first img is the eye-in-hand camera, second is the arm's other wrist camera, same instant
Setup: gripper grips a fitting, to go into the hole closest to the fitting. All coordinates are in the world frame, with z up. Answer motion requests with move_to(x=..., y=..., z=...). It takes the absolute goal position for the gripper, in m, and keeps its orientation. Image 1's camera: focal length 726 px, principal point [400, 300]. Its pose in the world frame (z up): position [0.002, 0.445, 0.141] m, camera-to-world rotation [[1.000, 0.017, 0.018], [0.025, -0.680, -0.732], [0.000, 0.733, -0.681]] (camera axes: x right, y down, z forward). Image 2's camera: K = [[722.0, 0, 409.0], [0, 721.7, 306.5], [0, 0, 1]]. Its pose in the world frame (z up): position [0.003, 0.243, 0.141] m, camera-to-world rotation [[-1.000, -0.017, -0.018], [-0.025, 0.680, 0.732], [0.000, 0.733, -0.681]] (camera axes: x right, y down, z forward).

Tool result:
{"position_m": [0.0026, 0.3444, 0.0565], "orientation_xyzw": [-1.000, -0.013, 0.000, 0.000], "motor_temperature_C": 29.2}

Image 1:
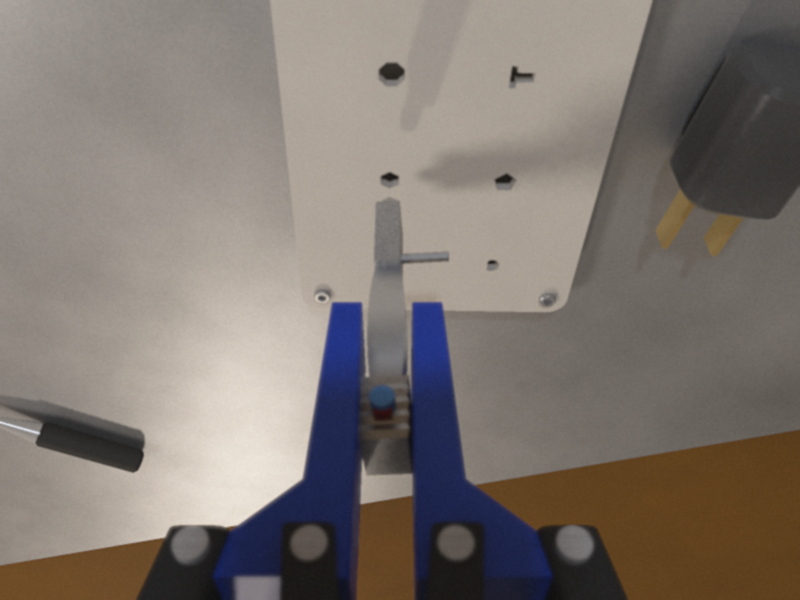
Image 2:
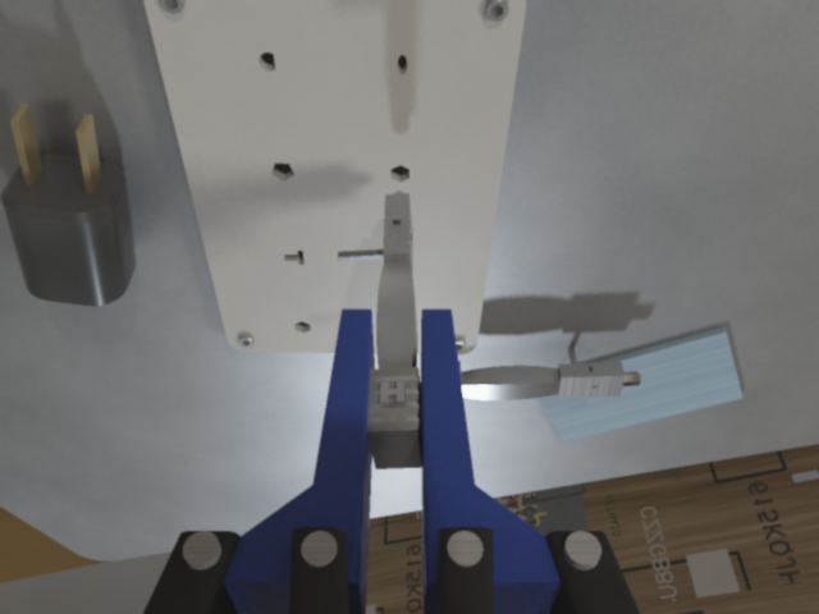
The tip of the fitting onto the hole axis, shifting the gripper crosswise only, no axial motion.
move_to(x=0.0025, y=0.3443, z=0.0565)
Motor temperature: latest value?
29.2 C
